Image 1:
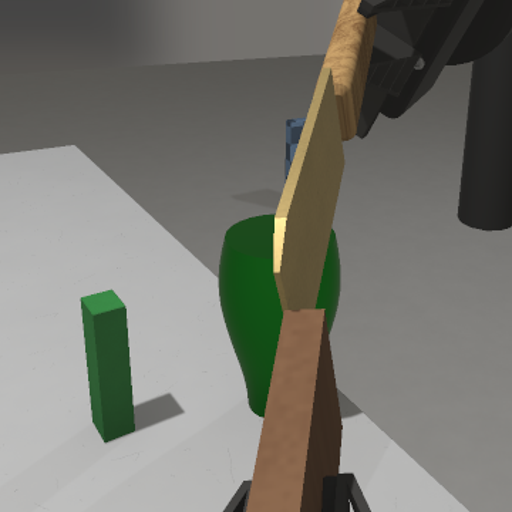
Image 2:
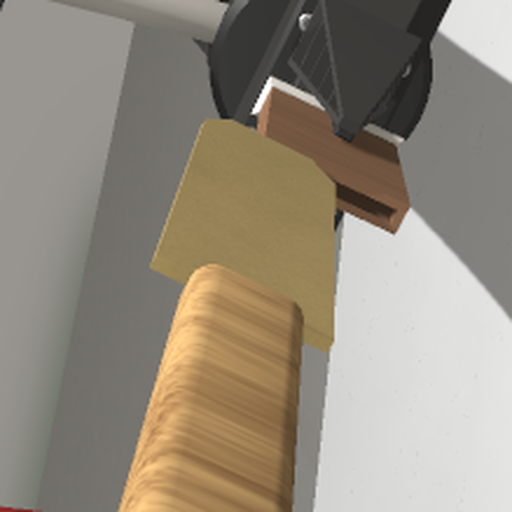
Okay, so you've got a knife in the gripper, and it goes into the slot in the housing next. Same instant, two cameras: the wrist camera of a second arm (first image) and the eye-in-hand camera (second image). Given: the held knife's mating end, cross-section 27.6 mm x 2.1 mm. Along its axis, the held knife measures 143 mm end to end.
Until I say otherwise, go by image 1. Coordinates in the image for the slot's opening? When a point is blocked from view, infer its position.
[315, 372]

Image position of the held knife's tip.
[285, 309]

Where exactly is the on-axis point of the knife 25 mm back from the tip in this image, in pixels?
[308, 219]

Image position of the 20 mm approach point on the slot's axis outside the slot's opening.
[325, 294]

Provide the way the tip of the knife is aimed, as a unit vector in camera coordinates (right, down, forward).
[-0.06, 0.56, -0.83]

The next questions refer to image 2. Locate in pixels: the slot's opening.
[330, 186]

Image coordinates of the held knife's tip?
[270, 141]

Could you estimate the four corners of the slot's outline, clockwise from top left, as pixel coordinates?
[269, 150], [397, 210], [390, 223], [262, 163]

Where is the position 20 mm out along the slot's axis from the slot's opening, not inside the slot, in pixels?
[332, 223]

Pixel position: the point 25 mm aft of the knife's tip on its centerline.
[262, 189]

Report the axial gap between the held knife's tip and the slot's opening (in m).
0.0013

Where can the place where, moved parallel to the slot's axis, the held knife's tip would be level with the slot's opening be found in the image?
[270, 139]

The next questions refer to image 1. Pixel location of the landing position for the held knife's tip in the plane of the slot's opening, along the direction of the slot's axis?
[284, 315]

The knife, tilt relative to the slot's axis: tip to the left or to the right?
Left

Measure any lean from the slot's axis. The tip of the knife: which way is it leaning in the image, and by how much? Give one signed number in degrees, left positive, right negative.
3°

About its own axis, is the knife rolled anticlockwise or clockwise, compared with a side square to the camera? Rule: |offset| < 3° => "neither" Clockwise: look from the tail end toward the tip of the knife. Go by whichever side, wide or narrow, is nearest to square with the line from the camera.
Clockwise

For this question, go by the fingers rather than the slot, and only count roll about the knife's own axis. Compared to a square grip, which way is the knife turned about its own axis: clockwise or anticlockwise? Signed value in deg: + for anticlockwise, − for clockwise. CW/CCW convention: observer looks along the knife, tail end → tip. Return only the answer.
-31

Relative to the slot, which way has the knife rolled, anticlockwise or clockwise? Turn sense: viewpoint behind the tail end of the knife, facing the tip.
Clockwise

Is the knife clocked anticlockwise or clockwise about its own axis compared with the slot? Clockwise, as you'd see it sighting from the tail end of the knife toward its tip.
Clockwise

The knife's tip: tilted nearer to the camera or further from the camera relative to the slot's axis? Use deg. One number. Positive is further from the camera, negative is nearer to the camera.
0

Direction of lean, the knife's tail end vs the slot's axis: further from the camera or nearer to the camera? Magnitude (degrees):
0°

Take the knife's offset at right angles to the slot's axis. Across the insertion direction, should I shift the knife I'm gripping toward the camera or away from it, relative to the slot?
I should shift it away from the camera.

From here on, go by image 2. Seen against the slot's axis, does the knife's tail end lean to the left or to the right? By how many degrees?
1° left
